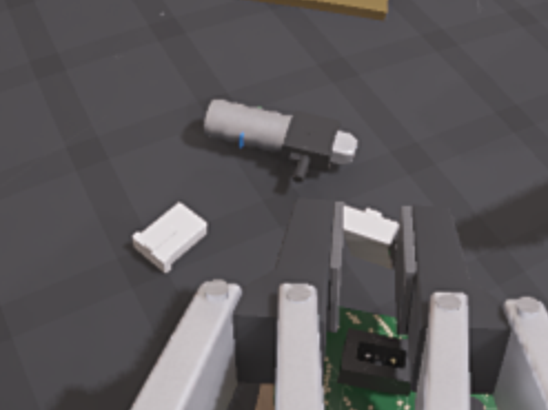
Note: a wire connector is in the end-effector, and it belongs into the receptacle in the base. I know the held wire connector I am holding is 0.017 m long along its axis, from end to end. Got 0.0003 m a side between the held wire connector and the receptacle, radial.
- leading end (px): [375, 254]
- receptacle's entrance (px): [381, 355]
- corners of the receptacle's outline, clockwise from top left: [358, 341], [407, 350], [405, 369], [355, 360]
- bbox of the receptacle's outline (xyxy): [355, 341, 407, 369]
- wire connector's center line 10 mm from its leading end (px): [370, 238]
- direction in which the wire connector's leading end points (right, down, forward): [0.14, 0.41, 0.90]
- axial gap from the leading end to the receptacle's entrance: 7.4 mm
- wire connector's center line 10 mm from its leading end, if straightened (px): [383, 230]
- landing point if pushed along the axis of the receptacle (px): [370, 271]
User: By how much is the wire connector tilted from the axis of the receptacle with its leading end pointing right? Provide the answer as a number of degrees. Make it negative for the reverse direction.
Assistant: 12
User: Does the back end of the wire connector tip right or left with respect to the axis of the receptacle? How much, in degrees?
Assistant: 12° left
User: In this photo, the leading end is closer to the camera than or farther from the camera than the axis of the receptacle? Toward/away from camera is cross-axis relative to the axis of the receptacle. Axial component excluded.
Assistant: farther
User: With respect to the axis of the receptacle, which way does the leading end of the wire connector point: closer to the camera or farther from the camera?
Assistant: farther
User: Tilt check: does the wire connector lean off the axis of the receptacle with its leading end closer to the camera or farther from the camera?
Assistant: farther
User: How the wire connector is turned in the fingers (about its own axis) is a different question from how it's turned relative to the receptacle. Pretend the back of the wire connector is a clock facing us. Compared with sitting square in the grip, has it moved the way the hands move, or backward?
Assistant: It has moved the way the hands move, 20°.
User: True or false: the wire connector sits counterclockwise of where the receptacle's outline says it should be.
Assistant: False.
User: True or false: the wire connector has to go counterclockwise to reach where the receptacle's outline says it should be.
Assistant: True.
